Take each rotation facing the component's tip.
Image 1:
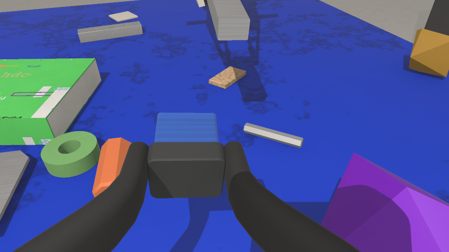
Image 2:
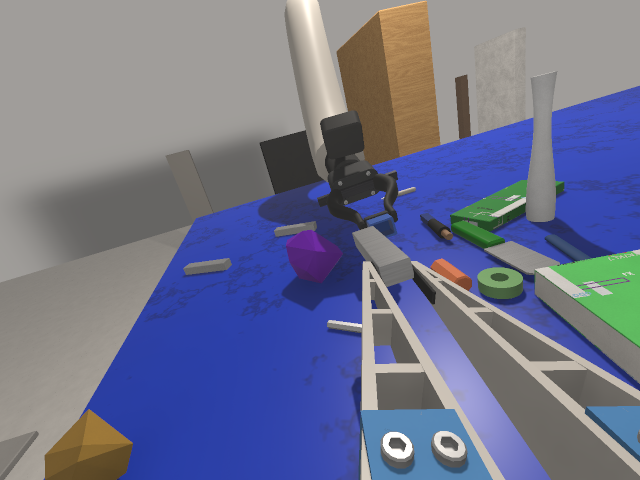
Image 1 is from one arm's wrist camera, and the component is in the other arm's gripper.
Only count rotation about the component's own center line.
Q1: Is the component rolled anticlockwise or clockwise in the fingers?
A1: clockwise
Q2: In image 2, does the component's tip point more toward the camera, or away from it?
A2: away
